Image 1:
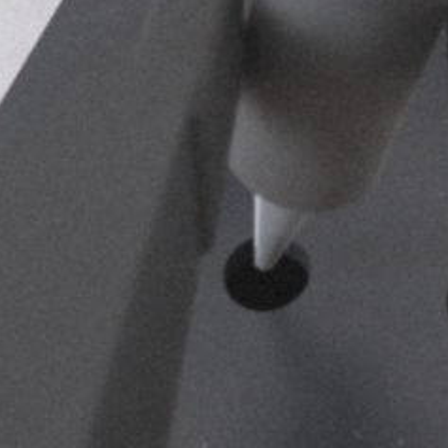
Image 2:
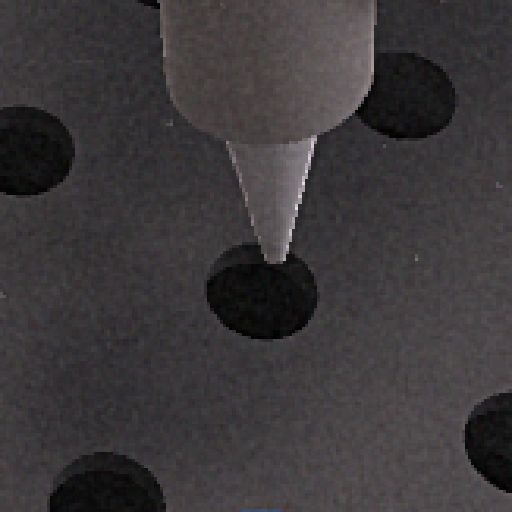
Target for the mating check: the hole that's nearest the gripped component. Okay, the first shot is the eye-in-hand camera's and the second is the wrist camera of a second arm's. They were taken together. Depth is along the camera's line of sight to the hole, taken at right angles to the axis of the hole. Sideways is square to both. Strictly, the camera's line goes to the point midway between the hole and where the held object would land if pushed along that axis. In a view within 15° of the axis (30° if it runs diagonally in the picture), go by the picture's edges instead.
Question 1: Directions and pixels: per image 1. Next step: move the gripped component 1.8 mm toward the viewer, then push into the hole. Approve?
No. That move goes the wrong way. Swing the gripped component's rear end 13° to the left and 7° away from the viewer, pivoting on its tip. Move the gripped component 1.8 mm away from the viewer. Then slide it straight in.
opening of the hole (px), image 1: (267, 271)
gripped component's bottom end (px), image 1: (264, 262)
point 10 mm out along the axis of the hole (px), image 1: (262, 227)
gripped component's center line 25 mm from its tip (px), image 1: (299, 155)
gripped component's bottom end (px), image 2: (274, 255)
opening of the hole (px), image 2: (261, 290)
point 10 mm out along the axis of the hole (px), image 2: (278, 244)
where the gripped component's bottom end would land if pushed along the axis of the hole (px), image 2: (266, 277)
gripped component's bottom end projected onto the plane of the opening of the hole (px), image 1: (266, 283)
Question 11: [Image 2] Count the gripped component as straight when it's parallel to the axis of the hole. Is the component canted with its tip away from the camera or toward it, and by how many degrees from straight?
Tip toward the camera, 5°
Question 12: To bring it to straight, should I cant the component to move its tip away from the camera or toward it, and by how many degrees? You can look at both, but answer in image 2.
Tip away from the camera, 5°
